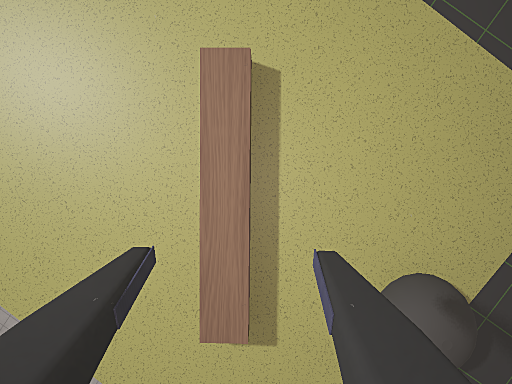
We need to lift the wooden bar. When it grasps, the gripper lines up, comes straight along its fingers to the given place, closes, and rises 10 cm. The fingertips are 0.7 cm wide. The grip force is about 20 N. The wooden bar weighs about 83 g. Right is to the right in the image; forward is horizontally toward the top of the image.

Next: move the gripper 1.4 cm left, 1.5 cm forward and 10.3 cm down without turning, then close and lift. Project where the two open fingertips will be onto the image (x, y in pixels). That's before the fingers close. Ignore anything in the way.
[186, 197] and [269, 199]

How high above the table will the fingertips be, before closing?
0.7 cm

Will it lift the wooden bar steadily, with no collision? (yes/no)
yes

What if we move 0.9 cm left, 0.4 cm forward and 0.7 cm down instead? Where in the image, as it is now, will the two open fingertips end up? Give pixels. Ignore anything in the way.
[138, 238] and [286, 241]

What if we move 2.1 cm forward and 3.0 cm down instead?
[177, 192] and [302, 194]

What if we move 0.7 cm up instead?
[147, 259] and [316, 262]

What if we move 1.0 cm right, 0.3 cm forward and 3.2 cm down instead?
[200, 231] and [324, 234]
